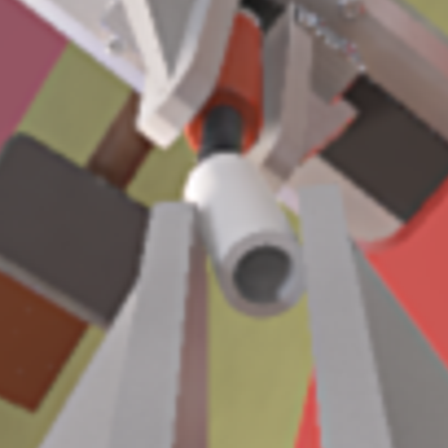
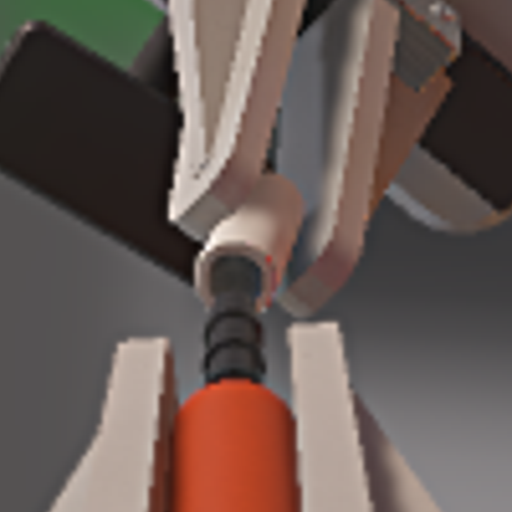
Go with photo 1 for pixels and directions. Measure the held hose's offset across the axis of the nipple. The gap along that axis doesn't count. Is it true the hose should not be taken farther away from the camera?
No

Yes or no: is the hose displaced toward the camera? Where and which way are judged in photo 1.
Yes

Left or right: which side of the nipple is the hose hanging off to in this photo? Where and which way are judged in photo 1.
right

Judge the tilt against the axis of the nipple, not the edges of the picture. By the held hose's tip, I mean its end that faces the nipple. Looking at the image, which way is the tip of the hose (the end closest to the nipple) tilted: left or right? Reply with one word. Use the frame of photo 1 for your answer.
left

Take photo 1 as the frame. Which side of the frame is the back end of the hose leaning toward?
Right
